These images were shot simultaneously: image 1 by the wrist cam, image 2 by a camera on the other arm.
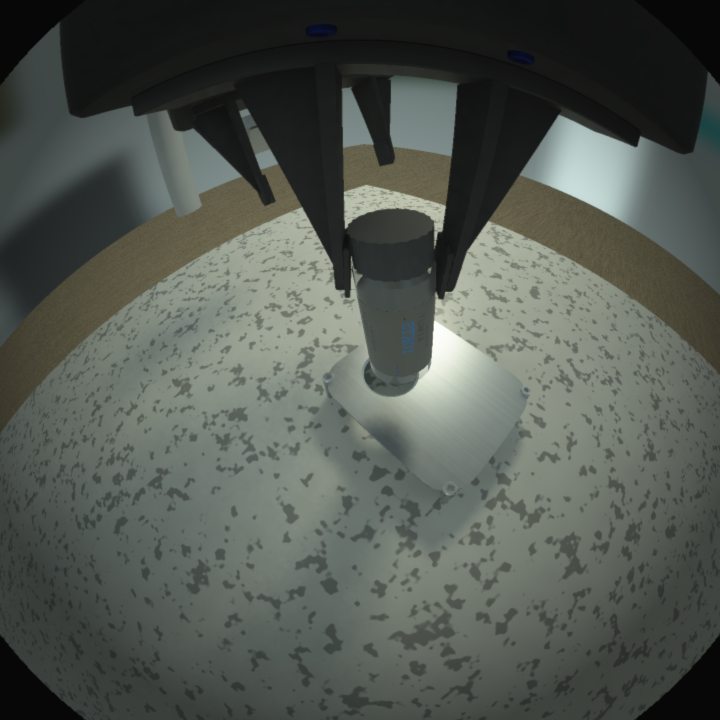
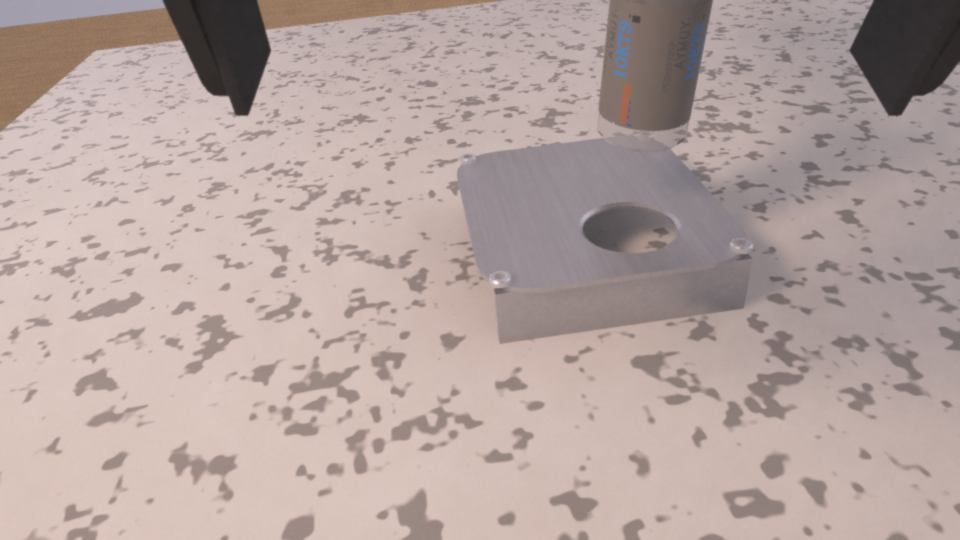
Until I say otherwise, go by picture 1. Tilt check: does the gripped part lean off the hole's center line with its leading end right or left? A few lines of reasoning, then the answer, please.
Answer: Leading end at [401, 362]
50 mm back along its center line: [393, 262]
If it were straight, that would be at [408, 262]
The difference has a component of 14.5 px left
At about 3.2 px/mm, that's 14.5 / 3.2 = 4.5 mm
Its back end leans asin(4.5 / 50) = 5° that way, so its leading end points right
Answer: right
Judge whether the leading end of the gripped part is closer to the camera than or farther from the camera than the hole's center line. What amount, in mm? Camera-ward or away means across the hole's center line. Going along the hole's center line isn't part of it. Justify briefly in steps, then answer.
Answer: Picture 1: leading end at [401, 362], hole at [390, 372]
Picture 2: leading end at [640, 135], hole at [629, 226]
Let g be the gap along the axis, d the offset away from picture 1's camera, and s the offset to the right in picture 1
s ≈ 4.7 mm
In picture 1 it looks 4.7 mm out along the axis: 0.59 g + 0.8 d - 0.02 s = 4.7
In picture 2 it looks 27.4 mm out along the axis: 0.86 g - 0.44 d + 0.26 s = 27.4
Solving: g = 24.3 mm, d = -11.9 mm
Answer: 11.9 mm closer
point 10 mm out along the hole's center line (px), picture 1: [390, 360]
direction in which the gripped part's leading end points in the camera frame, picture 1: [0.15, 0.62, 0.77]
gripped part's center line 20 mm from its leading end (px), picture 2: [650, 70]
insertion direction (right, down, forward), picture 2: [0.08, 0.83, 0.55]
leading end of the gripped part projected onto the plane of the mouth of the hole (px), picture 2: [636, 206]
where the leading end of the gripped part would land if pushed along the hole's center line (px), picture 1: [398, 391]
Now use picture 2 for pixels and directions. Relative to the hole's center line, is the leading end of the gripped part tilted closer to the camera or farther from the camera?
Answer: farther
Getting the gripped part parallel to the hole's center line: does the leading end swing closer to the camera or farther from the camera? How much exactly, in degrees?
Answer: 2° closer
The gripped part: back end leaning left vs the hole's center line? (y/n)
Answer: no
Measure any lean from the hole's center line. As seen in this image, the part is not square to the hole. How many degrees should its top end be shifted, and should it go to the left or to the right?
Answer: 5 degrees, to the left
